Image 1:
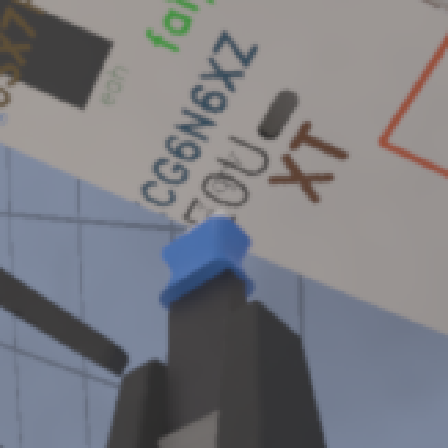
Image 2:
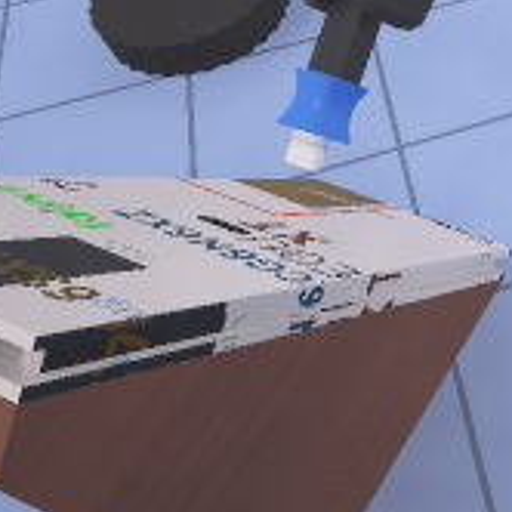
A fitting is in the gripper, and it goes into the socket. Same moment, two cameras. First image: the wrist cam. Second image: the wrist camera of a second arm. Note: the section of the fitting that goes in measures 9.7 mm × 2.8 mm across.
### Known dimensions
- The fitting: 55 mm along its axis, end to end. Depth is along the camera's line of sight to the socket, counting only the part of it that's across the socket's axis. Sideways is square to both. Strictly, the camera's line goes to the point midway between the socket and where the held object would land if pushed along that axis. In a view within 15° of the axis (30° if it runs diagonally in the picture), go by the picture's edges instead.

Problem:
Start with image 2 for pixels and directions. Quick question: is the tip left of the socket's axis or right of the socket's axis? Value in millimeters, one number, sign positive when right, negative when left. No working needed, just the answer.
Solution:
10
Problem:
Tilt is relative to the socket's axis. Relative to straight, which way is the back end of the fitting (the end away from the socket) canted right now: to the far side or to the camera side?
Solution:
Far side
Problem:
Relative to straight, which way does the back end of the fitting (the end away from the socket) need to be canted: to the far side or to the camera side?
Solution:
Camera side
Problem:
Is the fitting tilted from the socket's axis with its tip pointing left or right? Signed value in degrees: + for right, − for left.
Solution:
-4
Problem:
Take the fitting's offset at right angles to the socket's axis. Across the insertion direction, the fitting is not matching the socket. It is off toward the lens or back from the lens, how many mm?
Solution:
Toward the lens, 13 mm.
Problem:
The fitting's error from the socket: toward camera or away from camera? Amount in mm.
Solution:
Toward camera, 13 mm.
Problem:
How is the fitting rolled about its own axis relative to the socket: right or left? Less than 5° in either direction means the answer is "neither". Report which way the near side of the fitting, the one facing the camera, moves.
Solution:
Left
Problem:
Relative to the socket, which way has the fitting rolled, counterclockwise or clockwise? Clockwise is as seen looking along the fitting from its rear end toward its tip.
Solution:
Clockwise
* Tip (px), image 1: (206, 225)
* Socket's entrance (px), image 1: (277, 115)
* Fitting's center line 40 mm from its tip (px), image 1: (208, 410)
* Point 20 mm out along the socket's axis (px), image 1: (270, 180)
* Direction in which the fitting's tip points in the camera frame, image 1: [0.00, -0.54, 0.84]
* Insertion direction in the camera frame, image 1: [0.13, -0.51, 0.85]
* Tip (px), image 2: (301, 166)
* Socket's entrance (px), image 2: (224, 225)
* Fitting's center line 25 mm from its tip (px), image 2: (347, 34)
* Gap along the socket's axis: 16 mm
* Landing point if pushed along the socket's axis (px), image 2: (276, 253)
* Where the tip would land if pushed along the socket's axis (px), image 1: (217, 171)
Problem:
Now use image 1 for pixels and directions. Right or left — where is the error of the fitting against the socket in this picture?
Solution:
Left
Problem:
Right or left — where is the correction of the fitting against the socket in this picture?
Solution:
Right
